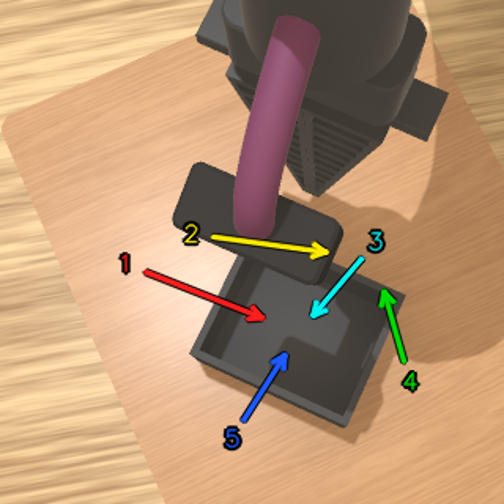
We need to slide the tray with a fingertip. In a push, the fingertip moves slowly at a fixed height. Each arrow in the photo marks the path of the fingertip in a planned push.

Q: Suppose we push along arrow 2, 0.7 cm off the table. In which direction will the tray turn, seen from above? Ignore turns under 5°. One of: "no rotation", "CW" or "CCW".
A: CW

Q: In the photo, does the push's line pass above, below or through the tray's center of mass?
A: Above it

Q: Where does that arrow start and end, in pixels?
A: From (213, 236) to (325, 252)
